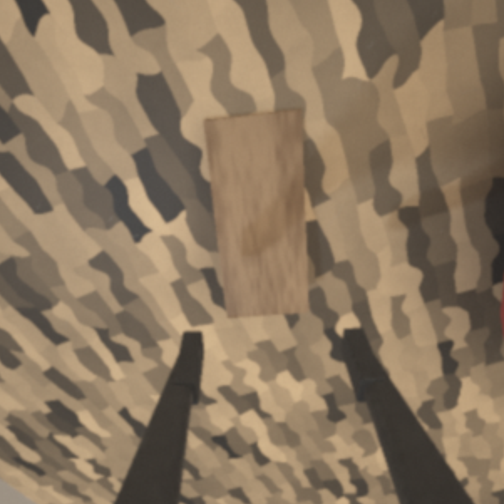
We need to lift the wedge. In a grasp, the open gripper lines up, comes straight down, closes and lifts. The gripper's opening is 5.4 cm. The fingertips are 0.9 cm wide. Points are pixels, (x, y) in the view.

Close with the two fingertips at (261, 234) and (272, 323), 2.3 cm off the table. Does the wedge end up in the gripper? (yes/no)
no
